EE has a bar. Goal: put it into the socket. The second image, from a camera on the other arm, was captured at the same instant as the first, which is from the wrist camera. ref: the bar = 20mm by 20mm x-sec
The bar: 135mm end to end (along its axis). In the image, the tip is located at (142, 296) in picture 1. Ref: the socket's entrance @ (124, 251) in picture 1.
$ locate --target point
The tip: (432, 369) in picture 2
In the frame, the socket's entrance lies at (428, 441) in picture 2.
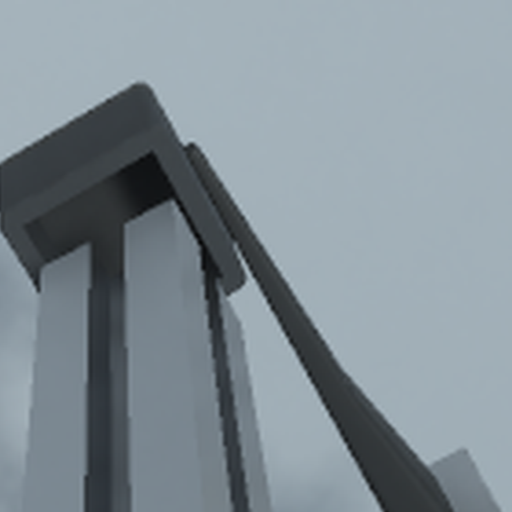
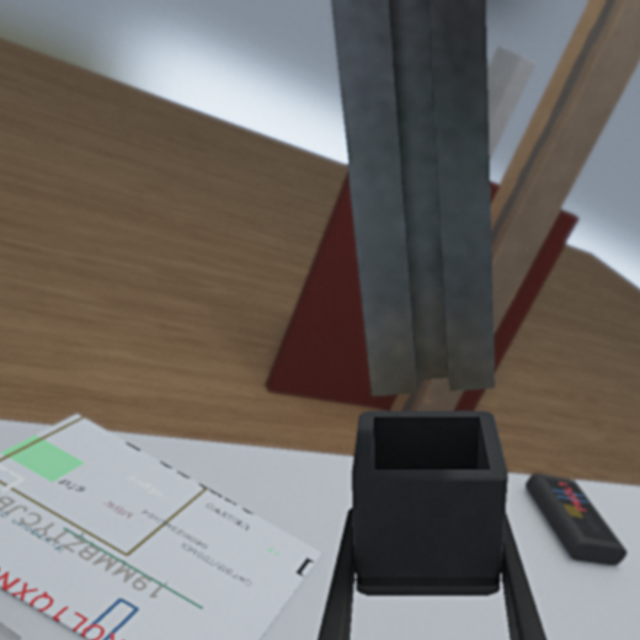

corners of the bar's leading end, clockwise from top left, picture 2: (377, 353), (484, 346), (495, 388), (372, 396)
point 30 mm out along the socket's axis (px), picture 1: (142, 326)
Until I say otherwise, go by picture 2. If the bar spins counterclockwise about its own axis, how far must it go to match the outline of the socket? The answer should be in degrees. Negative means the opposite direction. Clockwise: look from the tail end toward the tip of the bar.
1
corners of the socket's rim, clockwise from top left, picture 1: (22, 226), (153, 150), (223, 276), (97, 348)
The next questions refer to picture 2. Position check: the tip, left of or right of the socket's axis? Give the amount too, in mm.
0.5 mm right
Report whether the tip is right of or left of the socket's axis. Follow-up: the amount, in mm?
0.5 mm right
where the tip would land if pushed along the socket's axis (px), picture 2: (430, 445)
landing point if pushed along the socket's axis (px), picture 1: (133, 260)
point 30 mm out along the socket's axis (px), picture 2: (430, 282)
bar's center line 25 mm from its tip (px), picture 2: (422, 223)
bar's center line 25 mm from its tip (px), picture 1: (145, 370)
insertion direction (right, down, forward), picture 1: [-0.11, -0.51, 0.85]
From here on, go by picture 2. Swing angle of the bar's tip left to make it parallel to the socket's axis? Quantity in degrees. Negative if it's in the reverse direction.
4
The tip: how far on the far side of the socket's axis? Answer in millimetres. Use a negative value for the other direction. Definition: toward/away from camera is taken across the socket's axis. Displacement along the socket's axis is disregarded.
-1.7
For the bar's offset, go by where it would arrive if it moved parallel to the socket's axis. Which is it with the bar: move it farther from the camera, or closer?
Move it farther from the camera, 1.7 mm.
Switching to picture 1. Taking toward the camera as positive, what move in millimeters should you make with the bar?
1.5 mm
